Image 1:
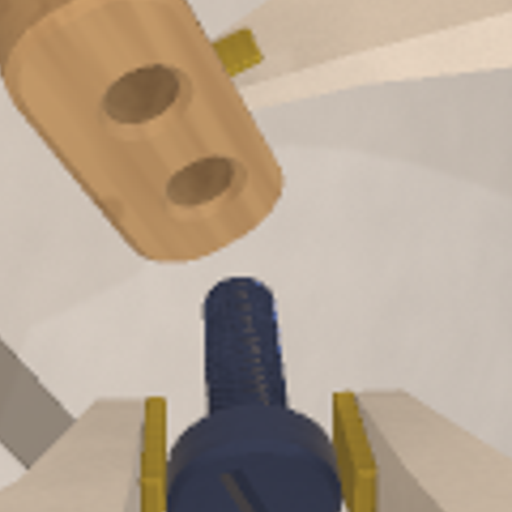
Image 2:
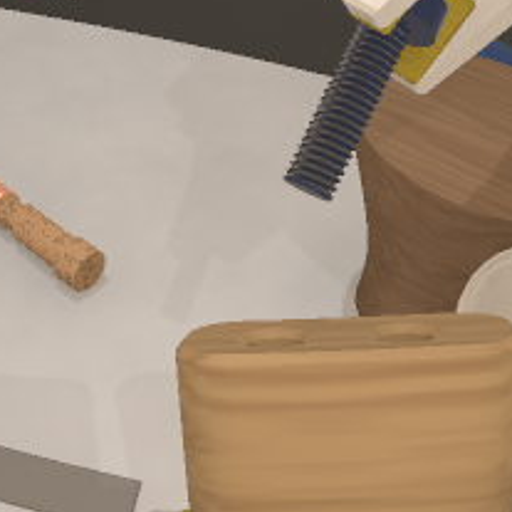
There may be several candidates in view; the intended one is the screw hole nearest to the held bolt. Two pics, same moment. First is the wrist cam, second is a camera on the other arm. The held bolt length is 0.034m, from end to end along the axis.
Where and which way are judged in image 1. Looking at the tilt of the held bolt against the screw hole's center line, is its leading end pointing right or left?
Right
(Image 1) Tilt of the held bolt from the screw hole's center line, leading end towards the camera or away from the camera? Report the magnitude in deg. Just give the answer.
27.2 degrees away
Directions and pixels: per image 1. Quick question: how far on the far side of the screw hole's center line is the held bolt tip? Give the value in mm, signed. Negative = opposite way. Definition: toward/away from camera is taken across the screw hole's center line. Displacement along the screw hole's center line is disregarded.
-5.2
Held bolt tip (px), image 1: (239, 305)
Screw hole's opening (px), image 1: (203, 189)
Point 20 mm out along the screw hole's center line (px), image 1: (265, 314)
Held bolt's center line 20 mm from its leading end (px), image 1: (247, 416)
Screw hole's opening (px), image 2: (274, 337)
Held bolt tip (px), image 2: (306, 190)
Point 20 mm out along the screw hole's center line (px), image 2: (267, 196)
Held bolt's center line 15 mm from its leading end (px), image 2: (351, 96)
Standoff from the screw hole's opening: 20.6 mm
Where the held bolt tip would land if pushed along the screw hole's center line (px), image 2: (311, 333)
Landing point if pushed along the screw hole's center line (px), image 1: (176, 173)
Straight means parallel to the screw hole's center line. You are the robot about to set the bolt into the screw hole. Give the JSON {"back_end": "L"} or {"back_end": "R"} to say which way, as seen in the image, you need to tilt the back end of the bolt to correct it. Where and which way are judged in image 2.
{"back_end": "L"}
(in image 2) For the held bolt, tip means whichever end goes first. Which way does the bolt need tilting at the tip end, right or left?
Right
